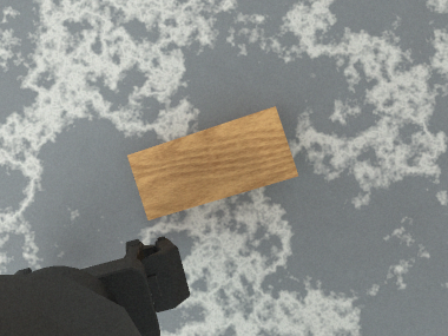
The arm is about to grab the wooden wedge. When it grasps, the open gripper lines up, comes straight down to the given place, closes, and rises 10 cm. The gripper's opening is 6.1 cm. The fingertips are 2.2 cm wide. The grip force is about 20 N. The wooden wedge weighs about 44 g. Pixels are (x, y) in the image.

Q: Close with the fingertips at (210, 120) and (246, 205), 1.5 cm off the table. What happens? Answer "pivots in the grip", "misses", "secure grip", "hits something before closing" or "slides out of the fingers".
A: secure grip
